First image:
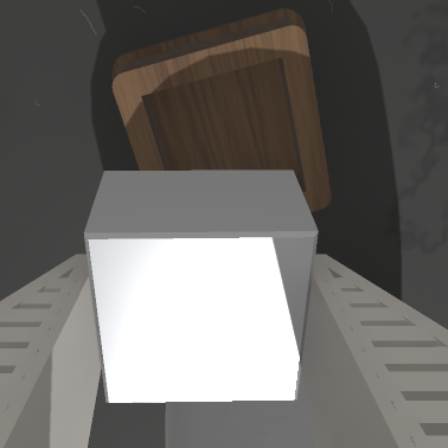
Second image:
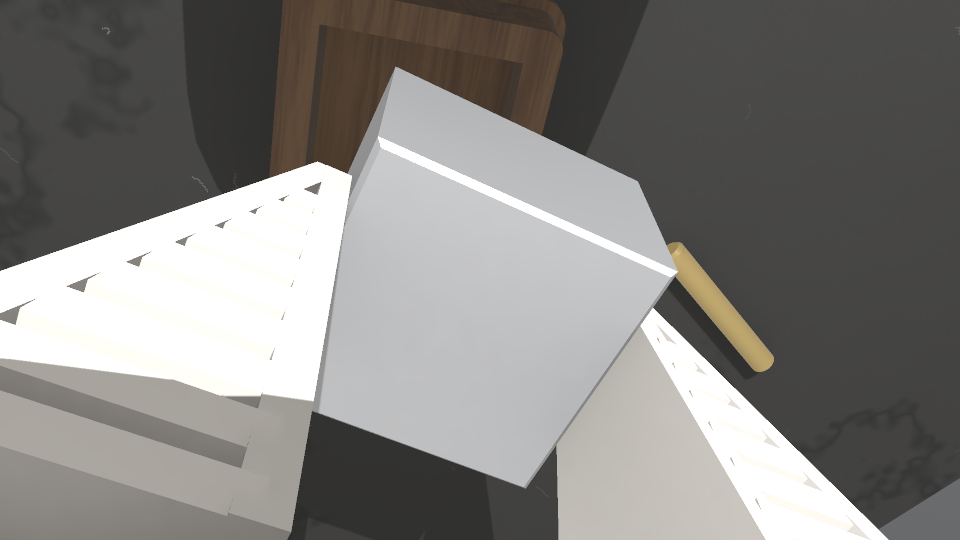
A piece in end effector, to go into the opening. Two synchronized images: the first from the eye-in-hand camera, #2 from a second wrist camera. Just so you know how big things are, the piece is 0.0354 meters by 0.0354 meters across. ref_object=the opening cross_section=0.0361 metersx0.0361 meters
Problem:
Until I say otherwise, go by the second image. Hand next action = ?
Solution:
Twist the piece 15.0° counterclockwise, as seen from its tail end. Shift the piece 9.8 mm left and 4.8 mm away from the camera. Then slide it straight in.
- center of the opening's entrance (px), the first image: (227, 145)
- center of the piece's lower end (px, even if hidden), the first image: (199, 250)
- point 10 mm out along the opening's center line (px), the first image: (229, 158)
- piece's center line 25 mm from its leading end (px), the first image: (201, 324)
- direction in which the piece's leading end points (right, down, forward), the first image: [-0.03, -0.55, 0.84]
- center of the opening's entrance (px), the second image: (406, 138)
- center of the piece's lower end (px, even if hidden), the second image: (461, 233)
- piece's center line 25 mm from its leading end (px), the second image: (461, 333)
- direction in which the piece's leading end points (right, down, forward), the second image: [-0.01, -0.50, 0.87]
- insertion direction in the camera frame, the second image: [-0.01, -0.53, 0.85]
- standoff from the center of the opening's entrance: 43.4 mm
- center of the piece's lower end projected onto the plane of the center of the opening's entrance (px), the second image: (461, 118)
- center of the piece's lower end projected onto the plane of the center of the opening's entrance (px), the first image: (199, 174)
